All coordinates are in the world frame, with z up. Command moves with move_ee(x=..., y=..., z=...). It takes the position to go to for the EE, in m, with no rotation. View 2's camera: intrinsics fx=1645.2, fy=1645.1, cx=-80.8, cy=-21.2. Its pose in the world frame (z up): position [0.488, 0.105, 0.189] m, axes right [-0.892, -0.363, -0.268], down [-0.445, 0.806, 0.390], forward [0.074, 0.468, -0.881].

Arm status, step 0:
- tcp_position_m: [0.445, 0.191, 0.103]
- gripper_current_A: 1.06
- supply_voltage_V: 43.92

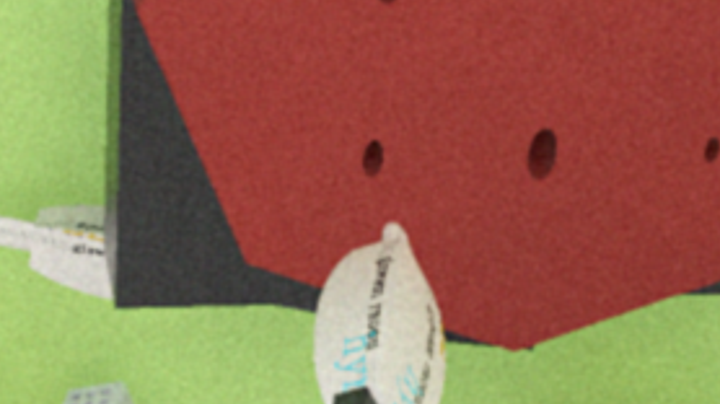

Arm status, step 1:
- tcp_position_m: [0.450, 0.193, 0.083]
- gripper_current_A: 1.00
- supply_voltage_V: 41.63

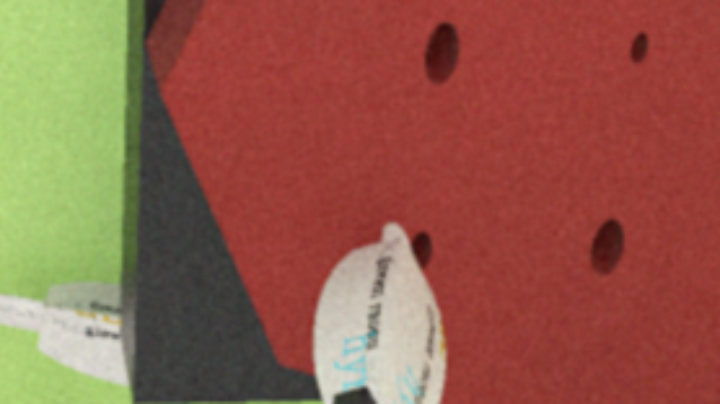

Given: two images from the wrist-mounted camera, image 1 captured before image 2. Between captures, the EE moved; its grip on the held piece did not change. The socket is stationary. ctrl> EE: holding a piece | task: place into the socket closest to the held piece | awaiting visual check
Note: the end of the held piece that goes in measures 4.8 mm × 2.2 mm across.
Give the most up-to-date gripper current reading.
1.00 A
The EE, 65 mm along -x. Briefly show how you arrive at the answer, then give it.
Now at [0.450, 0.193, 0.083]
Move by [-0.065, 0.000, 0.000]
x: 0.450 - 0.065 = 0.385
y: 0.193 + 0.000 = 0.193
z: 0.083 + 0.000 = 0.083
Answer: move_ee(x=0.385, y=0.193, z=0.083)
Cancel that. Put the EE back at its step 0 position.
move_ee(x=0.445, y=0.191, z=0.103)
